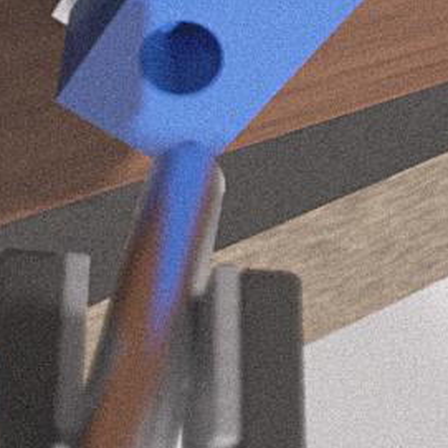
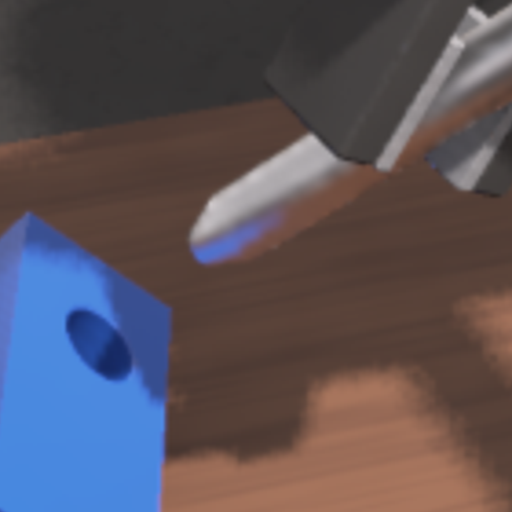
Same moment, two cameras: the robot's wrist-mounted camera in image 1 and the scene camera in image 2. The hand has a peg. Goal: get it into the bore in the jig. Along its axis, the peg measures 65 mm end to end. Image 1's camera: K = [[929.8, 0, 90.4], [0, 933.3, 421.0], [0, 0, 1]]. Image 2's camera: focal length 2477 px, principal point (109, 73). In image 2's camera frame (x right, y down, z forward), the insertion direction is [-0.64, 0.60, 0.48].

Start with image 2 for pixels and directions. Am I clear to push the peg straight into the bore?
No. Swing the peg's back end 8 degrees toward the top of the picture and 4 degrees to the near side, pivoting on its leading end. Shift the peg 0.09 cm toward the bottom of the picture and 0.12 cm to the far side. Then slide it straight in.

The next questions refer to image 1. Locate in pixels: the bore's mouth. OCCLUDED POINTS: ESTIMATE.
(181, 61)

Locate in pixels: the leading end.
(190, 157)

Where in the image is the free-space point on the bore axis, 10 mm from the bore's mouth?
(180, 101)

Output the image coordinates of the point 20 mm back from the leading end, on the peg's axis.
(168, 251)

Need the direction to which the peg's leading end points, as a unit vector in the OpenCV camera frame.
[0.20, -0.73, 0.66]

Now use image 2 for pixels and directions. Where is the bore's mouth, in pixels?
(101, 343)

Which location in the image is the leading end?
(200, 248)

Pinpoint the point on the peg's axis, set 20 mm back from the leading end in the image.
(321, 172)

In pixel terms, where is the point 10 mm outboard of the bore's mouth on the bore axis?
(149, 301)

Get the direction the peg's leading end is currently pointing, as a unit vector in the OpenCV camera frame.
[-0.75, 0.51, 0.42]

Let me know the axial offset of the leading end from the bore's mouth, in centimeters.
2.20

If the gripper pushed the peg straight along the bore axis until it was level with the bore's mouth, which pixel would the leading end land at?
(93, 341)

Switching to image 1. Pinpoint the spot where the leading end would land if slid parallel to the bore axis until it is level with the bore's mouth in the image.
(191, 62)
